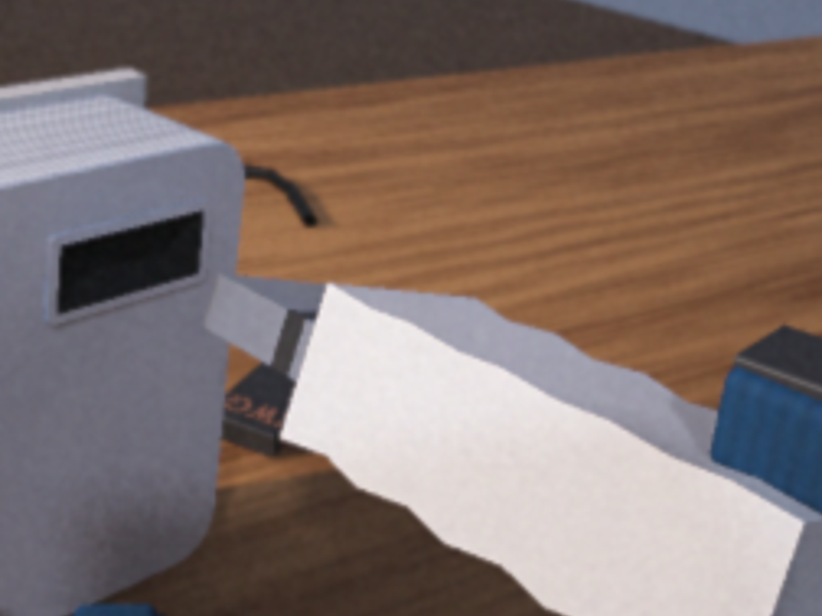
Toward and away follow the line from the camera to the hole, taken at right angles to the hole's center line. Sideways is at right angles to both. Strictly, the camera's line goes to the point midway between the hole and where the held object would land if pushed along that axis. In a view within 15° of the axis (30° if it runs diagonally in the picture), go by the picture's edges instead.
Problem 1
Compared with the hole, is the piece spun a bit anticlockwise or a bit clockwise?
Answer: clockwise
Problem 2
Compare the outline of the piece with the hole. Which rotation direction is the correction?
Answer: Counterclockwise
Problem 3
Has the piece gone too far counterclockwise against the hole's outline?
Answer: No
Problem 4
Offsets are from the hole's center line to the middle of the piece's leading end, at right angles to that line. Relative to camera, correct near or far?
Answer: Near
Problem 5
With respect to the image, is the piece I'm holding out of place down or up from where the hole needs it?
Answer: up
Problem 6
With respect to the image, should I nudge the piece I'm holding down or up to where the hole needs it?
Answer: down
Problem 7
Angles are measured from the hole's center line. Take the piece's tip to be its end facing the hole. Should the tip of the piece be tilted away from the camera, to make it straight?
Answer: No
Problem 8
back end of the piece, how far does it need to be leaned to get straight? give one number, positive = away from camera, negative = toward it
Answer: +2°
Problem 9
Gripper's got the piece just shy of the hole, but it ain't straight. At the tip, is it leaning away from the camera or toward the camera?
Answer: Away
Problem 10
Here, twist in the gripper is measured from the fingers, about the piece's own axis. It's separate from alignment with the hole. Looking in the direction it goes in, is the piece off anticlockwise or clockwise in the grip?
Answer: clockwise
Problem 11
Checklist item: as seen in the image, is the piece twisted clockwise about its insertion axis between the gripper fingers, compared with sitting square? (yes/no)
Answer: Yes
